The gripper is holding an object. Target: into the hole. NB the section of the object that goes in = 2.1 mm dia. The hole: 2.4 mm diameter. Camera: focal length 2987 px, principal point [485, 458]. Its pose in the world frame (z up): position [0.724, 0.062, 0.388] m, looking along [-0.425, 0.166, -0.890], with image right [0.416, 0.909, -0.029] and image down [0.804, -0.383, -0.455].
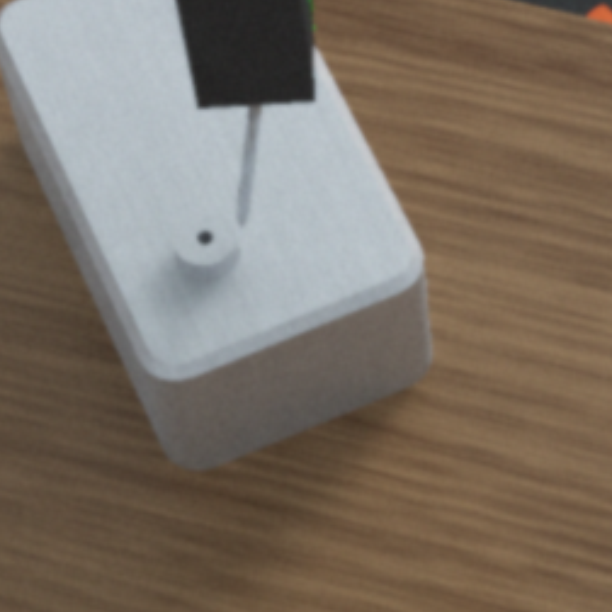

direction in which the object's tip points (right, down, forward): [-0.13, 0.46, 0.88]
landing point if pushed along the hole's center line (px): [241, 232]
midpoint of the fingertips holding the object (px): [256, 25]
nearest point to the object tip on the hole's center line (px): [203, 232]

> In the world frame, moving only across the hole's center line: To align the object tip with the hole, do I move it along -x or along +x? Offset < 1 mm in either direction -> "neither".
-x

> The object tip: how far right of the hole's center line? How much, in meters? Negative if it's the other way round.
0.0056

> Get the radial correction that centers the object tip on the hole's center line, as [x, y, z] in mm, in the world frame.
[-1.6, -5.4, 0.0]

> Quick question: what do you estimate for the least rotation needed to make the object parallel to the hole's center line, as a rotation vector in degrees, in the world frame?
[9, -3, 0]
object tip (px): [240, 228]
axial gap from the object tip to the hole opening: 0.0013 m

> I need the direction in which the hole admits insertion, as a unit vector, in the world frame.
[0.00, 0.00, -1.00]
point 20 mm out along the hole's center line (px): [189, 165]
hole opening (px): [204, 237]

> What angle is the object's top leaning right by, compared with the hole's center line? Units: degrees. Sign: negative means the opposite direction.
9

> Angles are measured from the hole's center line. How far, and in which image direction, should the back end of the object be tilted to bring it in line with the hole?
9° to the left
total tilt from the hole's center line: 9°
